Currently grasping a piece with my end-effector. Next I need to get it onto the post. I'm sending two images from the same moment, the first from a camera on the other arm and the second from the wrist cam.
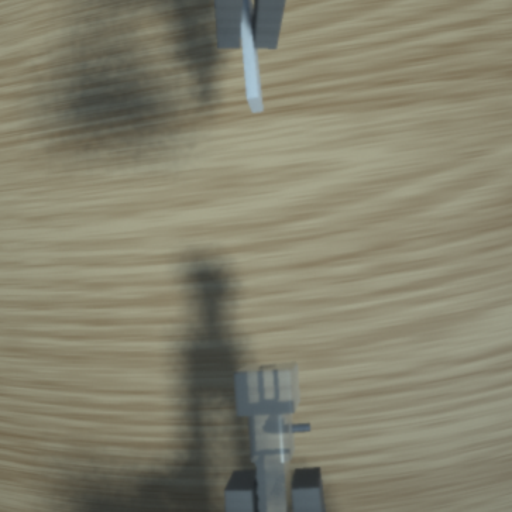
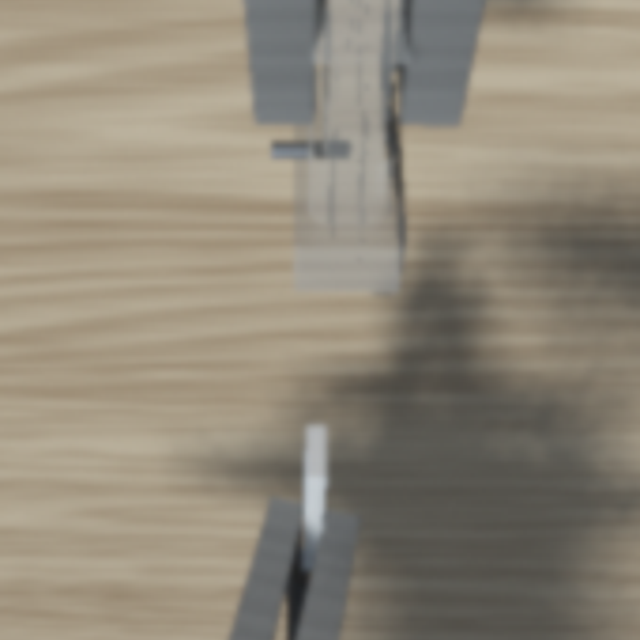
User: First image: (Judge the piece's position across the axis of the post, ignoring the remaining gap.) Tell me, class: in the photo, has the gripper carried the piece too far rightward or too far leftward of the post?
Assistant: It has carried it too far leftward.
